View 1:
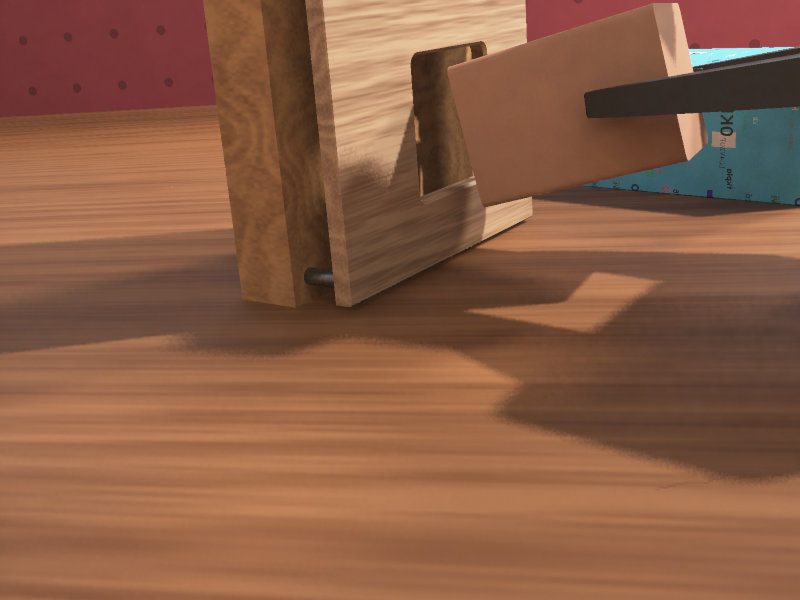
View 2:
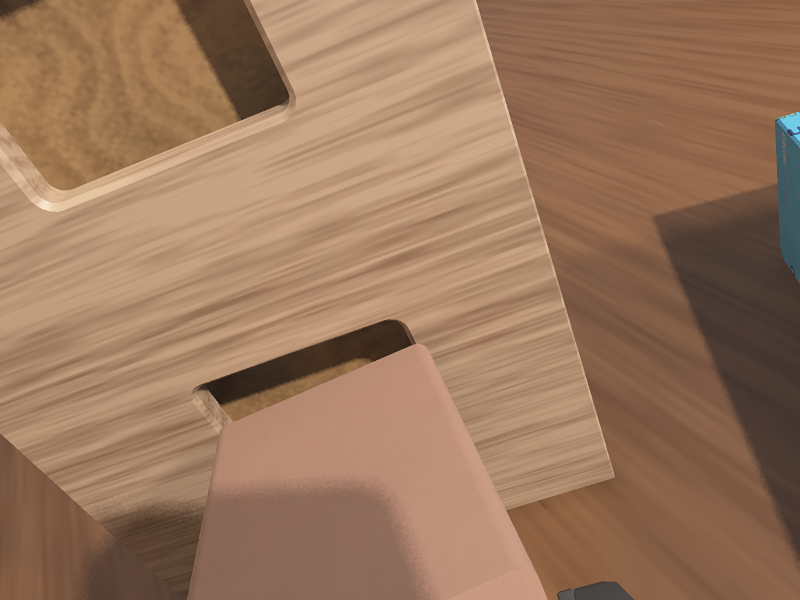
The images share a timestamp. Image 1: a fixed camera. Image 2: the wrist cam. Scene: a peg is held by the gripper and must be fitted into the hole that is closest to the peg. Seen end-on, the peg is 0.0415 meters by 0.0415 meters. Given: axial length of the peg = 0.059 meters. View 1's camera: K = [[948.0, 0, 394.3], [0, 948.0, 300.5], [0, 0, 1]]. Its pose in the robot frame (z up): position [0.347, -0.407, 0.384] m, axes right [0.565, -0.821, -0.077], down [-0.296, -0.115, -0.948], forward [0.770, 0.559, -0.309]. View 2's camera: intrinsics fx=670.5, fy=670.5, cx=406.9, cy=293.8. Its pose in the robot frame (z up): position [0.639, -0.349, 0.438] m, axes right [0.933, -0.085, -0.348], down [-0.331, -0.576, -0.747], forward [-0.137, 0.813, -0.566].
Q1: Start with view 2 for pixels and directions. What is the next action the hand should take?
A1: Swing the peg's back end 4° left and 16° away from the camera, pivoting on its leading end. Move the peg 4.7 mm left and 1.8 mm toward the camera. Then slide it straight in.
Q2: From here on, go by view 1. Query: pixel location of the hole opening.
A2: (454, 120)
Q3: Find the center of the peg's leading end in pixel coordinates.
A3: (488, 130)
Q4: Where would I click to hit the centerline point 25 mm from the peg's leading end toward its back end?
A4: (566, 109)
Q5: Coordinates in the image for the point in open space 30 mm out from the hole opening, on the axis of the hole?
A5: (543, 121)
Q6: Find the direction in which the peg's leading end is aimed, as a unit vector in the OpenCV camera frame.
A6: [-0.87, 0.16, 0.47]
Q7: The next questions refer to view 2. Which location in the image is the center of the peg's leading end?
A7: (363, 472)
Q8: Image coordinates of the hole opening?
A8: (338, 429)
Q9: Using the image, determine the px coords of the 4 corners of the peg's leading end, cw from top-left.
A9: (214, 430), (424, 339), (495, 509), (308, 590)
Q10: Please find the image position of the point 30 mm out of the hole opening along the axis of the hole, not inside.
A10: (338, 562)
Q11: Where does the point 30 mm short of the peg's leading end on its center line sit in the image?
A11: (383, 584)
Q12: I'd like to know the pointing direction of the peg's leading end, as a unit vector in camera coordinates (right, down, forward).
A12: [-0.16, -0.32, 0.93]
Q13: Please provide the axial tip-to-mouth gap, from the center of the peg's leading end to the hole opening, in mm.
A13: 9.7 mm
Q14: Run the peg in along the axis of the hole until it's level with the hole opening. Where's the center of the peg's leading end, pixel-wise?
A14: (362, 434)
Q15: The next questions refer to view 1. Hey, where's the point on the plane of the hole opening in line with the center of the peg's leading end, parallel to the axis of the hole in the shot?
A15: (461, 130)
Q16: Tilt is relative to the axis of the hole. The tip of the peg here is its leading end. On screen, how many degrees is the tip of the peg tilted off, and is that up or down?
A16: 15°, down
